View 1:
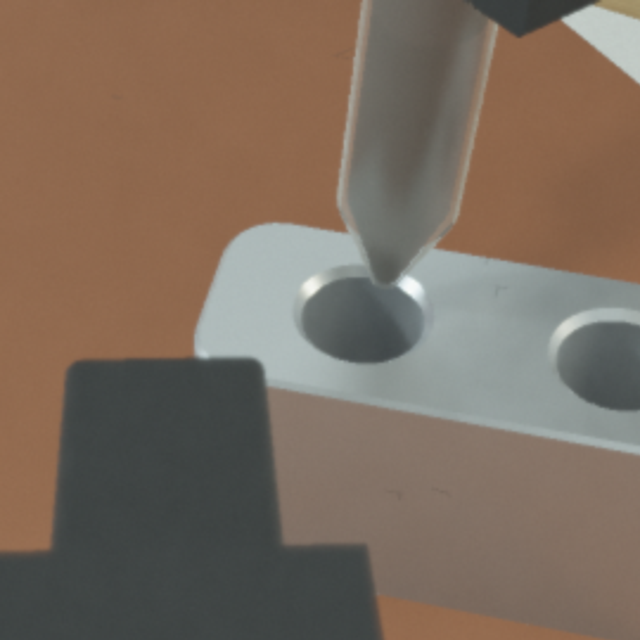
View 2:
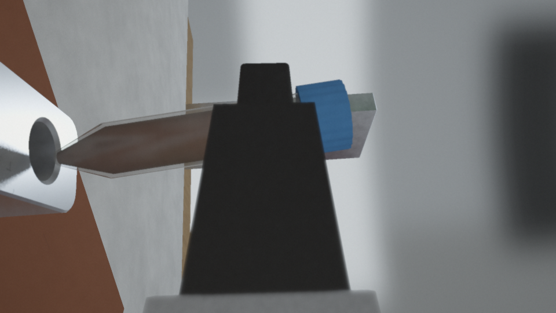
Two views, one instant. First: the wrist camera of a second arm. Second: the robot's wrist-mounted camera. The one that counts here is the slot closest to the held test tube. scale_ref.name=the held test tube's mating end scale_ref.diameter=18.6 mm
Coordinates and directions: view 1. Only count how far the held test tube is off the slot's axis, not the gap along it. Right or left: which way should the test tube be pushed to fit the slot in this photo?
It should be pushed to the left.
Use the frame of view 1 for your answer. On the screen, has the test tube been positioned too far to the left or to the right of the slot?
It has been positioned too far to the right.
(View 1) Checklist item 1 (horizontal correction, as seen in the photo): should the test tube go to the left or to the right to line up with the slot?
Left
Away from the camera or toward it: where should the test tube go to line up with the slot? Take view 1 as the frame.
Toward it
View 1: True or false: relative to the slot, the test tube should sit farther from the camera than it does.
False
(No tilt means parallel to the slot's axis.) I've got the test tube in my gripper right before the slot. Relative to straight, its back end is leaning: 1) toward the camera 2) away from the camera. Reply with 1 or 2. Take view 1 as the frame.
1
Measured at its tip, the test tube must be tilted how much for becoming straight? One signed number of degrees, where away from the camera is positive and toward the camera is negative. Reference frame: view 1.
-5°
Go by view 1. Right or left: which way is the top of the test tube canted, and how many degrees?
Right, 2 degrees
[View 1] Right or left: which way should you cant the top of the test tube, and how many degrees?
Left, 2 degrees
